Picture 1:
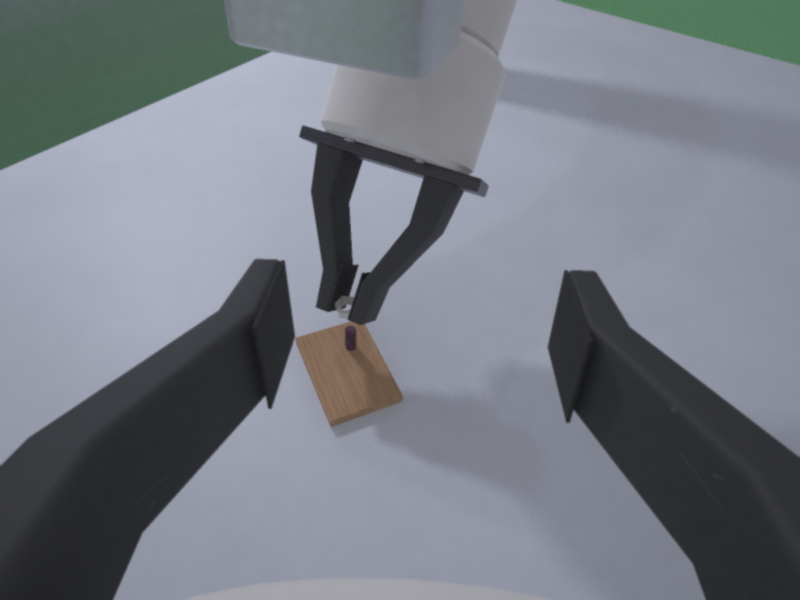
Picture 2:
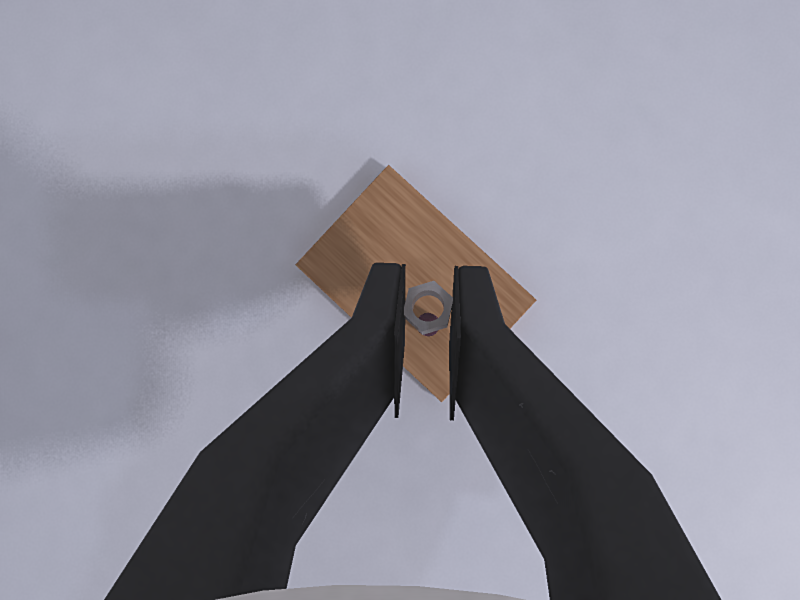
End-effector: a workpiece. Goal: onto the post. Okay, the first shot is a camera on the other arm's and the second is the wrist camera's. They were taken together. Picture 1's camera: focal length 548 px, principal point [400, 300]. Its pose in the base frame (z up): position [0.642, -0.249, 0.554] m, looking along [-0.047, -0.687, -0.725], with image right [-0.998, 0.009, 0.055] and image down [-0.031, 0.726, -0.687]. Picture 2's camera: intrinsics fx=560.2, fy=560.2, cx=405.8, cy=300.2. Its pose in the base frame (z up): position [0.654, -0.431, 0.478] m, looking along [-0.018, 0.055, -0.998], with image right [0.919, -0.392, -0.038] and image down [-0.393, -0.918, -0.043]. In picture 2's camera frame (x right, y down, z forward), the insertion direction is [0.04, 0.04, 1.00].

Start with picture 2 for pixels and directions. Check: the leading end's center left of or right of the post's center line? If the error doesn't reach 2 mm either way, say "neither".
neither
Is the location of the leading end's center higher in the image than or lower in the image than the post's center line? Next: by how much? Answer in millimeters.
higher, 3.1 mm
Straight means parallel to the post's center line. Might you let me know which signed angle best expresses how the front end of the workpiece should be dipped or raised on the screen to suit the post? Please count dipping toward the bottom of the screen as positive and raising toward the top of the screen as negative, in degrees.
-9.5°
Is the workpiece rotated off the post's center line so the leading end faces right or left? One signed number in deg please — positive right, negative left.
1.0
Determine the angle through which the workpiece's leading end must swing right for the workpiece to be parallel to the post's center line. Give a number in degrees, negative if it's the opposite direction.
-1.0
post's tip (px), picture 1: [350, 329]
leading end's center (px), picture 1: [347, 310]
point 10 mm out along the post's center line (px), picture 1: [350, 316]
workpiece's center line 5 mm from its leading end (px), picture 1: [346, 304]
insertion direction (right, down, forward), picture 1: [-0.06, 0.69, 0.72]
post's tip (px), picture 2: [428, 324]
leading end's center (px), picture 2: [428, 310]
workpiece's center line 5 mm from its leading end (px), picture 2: [428, 305]
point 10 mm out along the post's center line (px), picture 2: [428, 324]
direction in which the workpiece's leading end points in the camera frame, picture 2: [0.06, 0.21, 0.98]
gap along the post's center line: 17.5 mm
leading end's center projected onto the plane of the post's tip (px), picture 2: [428, 312]
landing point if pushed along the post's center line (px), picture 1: [347, 333]
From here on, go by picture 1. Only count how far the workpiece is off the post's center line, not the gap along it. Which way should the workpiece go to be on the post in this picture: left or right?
right
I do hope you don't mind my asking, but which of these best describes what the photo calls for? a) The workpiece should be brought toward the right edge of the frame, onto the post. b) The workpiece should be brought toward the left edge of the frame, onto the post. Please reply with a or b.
a
